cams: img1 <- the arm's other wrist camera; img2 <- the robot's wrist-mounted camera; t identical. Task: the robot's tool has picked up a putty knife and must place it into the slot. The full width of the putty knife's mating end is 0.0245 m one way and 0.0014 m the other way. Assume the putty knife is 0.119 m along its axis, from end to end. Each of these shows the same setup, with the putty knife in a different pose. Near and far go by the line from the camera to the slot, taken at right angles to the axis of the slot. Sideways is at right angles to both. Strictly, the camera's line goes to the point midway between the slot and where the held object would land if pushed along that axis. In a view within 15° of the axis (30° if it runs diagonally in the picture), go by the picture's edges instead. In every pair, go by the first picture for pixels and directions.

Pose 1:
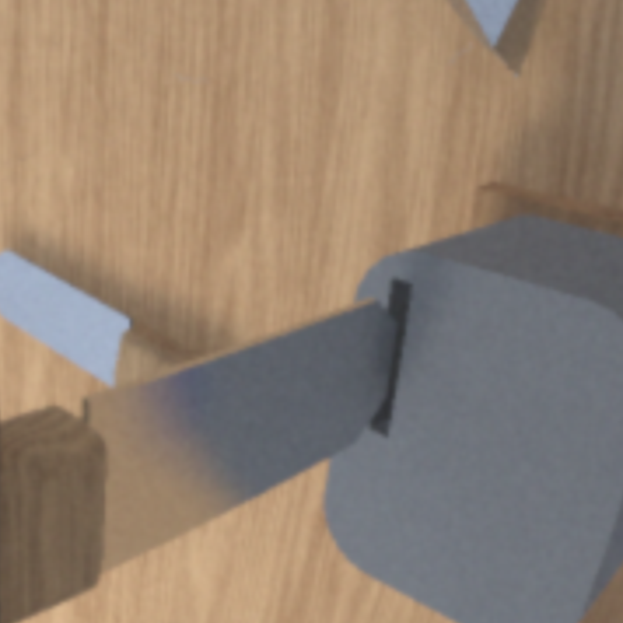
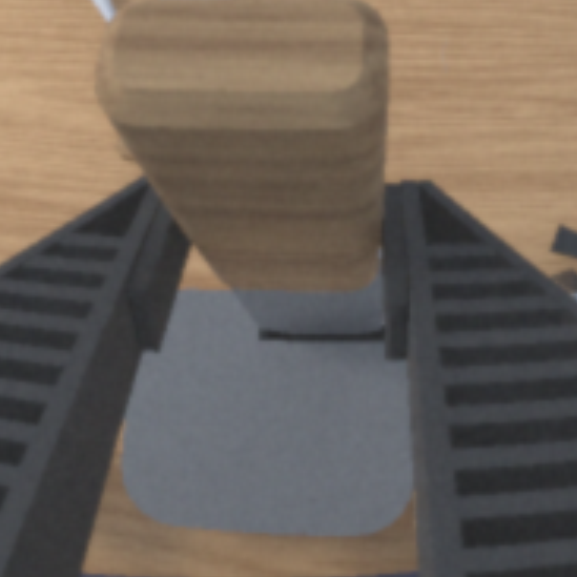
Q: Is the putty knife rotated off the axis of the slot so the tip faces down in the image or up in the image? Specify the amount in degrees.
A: 0°

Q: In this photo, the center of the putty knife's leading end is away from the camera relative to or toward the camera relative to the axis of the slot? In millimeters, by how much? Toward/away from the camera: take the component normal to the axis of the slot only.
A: 0 mm

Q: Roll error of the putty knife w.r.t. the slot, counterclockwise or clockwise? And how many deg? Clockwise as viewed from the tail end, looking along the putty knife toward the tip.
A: 0°

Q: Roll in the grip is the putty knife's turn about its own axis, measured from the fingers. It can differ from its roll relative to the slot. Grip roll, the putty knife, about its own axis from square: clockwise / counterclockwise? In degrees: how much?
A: 0°

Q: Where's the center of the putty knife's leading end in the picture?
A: (390, 360)

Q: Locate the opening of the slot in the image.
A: (390, 359)

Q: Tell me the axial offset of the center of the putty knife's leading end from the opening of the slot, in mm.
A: 0 mm

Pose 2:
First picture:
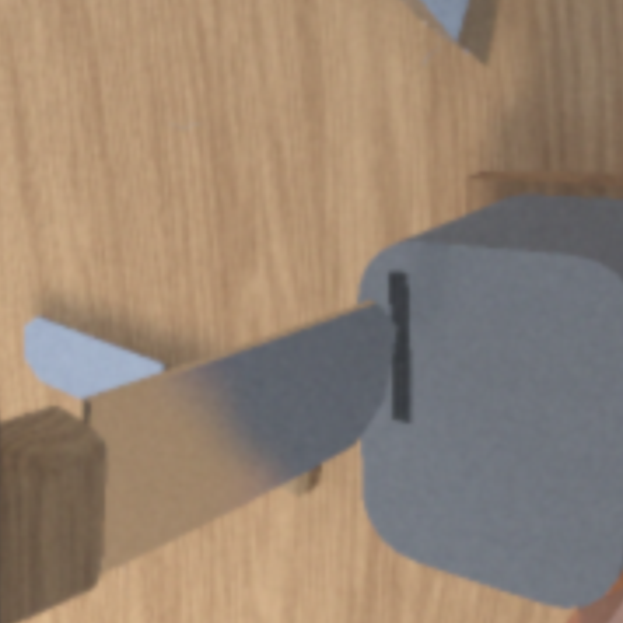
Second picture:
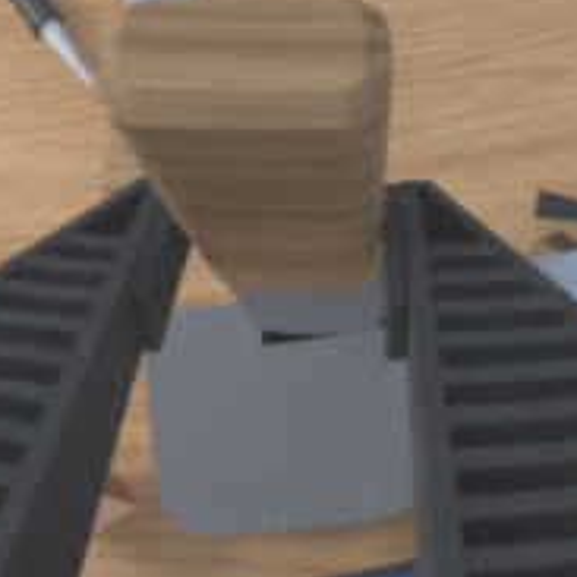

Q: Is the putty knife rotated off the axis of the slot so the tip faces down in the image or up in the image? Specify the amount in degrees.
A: Down, 3°

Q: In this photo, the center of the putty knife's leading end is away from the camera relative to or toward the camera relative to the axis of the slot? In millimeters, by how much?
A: Toward, 2 mm

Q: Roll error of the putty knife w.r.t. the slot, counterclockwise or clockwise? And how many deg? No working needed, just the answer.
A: Clockwise, 9°

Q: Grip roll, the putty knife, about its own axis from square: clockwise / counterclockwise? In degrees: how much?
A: 0°

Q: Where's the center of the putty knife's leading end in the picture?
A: (389, 362)

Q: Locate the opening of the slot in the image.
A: (400, 348)

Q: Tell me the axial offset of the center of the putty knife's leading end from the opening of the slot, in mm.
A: 7 mm

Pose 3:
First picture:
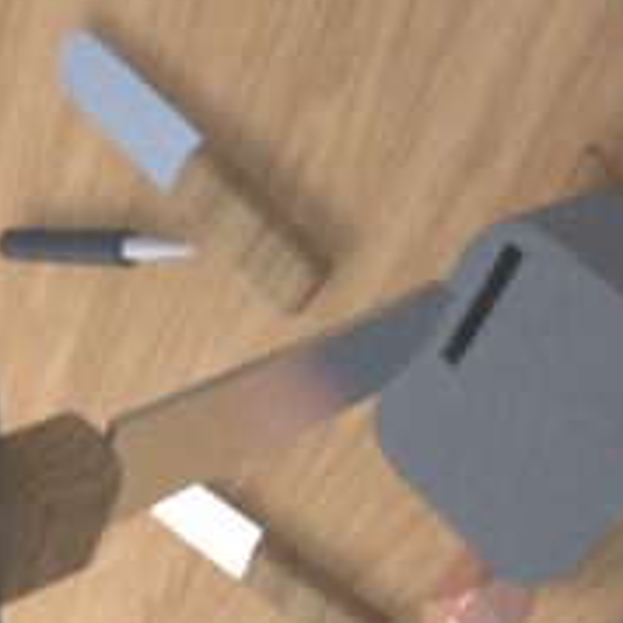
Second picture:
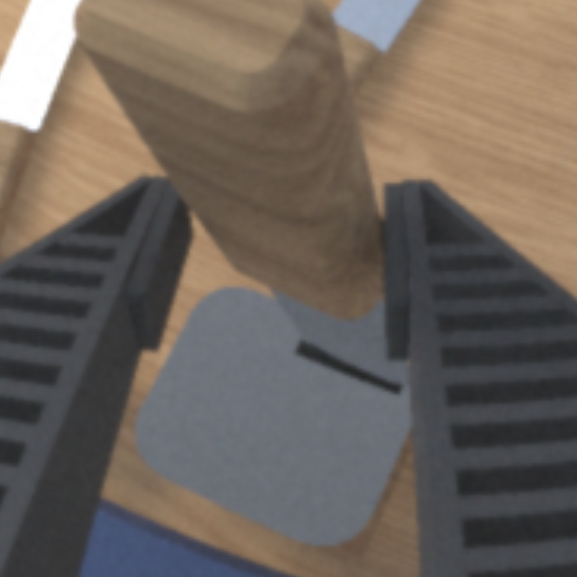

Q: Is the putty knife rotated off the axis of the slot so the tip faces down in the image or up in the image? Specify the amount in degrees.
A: Up, 1°

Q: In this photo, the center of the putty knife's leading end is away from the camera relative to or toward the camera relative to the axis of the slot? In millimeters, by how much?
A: Toward, 6 mm

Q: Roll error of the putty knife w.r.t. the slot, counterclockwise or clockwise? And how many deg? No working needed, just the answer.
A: Clockwise, 3°

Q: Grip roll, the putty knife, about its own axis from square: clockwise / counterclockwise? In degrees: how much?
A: Clockwise, 26°

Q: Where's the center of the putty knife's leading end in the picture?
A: (435, 324)

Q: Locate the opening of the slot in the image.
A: (481, 307)

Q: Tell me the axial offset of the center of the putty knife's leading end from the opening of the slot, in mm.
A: 24 mm

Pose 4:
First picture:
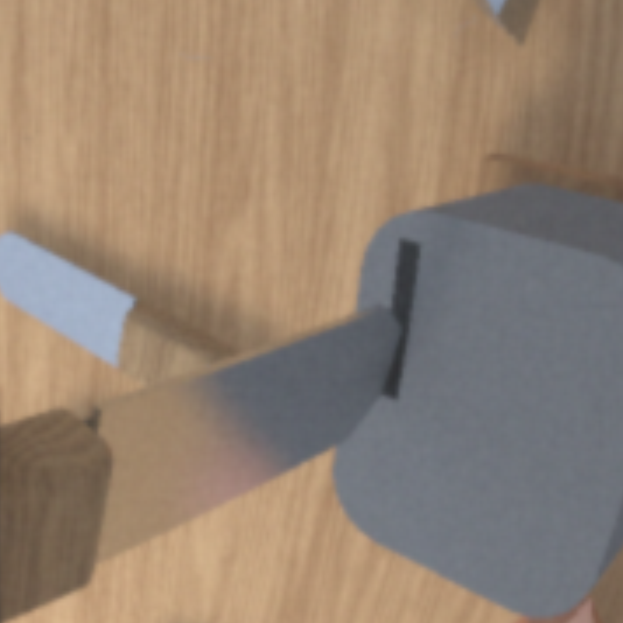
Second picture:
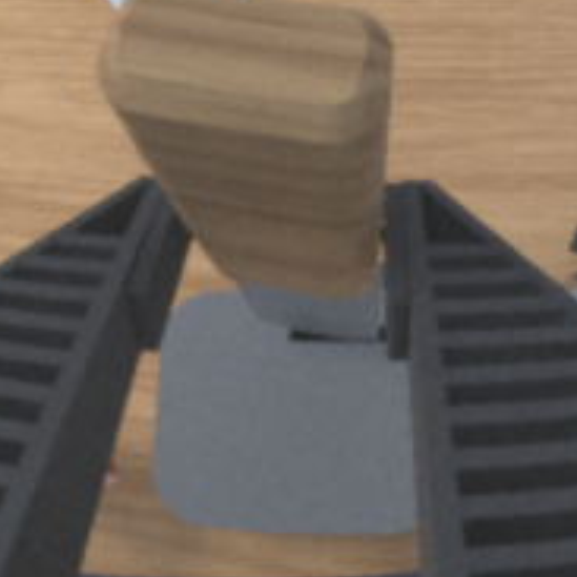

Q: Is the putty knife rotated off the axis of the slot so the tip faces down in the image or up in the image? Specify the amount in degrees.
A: 0°

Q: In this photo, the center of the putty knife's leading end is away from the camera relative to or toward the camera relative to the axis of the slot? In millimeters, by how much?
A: Away, 4 mm

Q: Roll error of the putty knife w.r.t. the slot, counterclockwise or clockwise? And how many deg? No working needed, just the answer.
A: Clockwise, 9°

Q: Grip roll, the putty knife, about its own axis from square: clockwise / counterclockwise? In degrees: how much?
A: Clockwise, 9°

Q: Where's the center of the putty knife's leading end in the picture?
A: (389, 362)

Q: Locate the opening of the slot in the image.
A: (399, 321)

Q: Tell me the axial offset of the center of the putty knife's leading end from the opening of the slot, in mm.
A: 2 mm

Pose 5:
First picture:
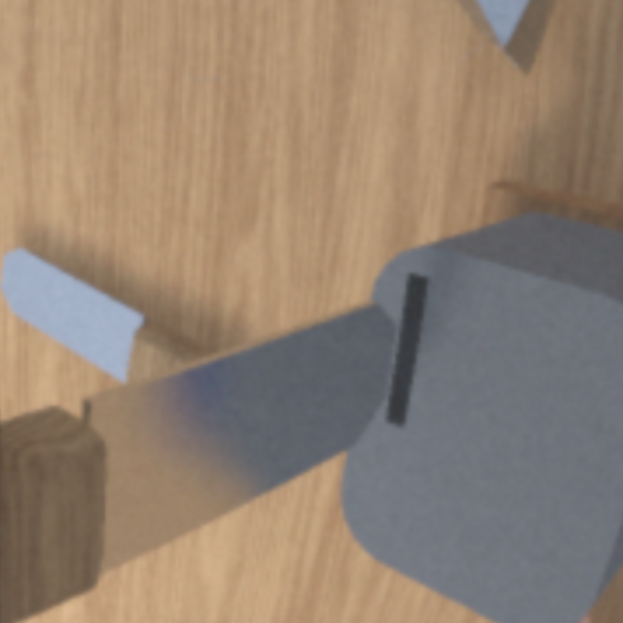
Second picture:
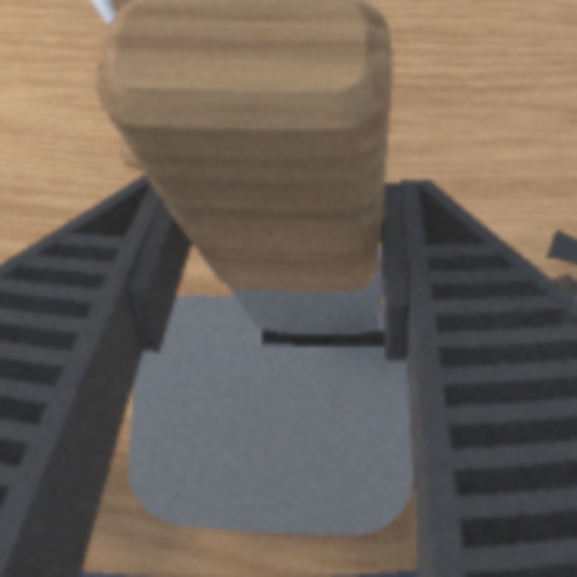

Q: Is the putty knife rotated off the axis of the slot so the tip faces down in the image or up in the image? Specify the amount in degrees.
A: 0°

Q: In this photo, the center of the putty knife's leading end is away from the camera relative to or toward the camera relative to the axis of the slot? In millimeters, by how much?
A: 0 mm

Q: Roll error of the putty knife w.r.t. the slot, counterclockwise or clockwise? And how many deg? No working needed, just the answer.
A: 0°

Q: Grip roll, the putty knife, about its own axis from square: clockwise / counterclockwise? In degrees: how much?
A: 0°

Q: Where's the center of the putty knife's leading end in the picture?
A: (389, 362)

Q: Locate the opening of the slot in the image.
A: (406, 352)

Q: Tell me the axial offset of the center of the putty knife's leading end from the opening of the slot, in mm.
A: 5 mm

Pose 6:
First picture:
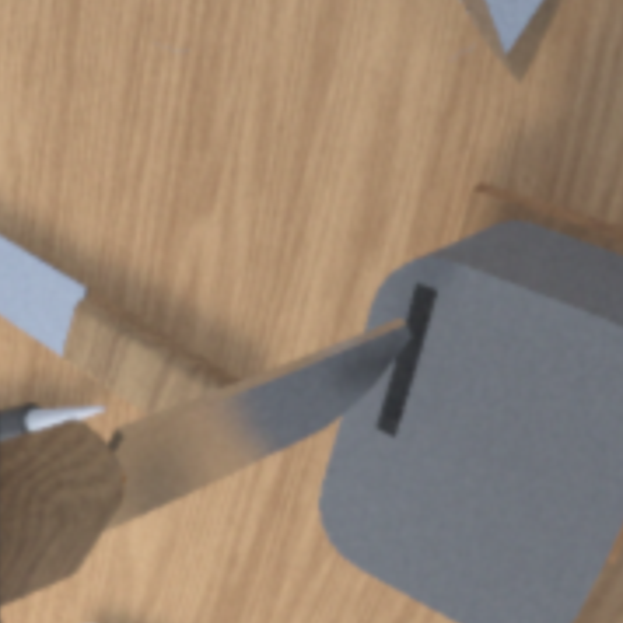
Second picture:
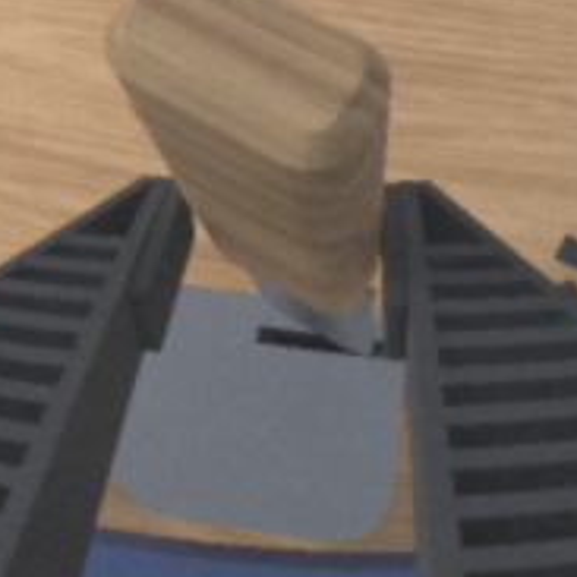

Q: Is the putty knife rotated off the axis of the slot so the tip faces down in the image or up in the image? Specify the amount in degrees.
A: Down, 4°

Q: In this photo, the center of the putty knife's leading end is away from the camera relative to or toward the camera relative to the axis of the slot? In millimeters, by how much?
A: Away, 1 mm

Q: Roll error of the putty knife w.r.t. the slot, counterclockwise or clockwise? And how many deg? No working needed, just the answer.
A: Clockwise, 22°

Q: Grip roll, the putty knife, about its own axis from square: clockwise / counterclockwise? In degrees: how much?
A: Clockwise, 28°

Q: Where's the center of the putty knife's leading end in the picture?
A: (389, 362)

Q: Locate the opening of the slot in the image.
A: (406, 362)

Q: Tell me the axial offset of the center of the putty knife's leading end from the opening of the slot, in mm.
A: 2 mm
